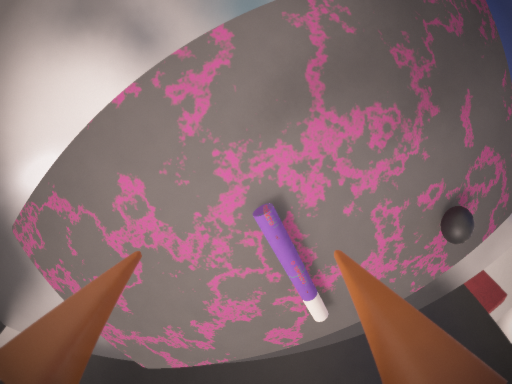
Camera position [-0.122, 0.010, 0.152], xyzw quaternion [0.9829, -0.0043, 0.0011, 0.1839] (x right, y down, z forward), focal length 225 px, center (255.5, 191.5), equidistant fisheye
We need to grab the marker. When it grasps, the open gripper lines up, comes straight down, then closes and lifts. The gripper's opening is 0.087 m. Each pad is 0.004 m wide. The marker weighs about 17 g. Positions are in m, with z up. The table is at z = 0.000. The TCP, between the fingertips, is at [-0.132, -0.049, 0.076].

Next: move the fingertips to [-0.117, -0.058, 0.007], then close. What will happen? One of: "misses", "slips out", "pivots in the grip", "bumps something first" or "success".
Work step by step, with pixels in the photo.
Open fingertips: [203, 209] and [323, 206]
Their height above the table: 0.007 m
Way in: clear.
The fingers overlap it by 0.009 m from their tips.
They meet a corner or a slope.
That's too steep for friction to hold.
Answer: slips out

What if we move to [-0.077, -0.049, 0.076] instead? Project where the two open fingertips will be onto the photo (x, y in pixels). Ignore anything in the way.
[260, 258] and [426, 241]

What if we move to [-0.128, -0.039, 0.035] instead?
[172, 200] and [320, 196]

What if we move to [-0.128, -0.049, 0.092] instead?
[134, 276] and [354, 276]

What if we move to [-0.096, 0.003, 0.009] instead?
[228, 122] and [359, 123]
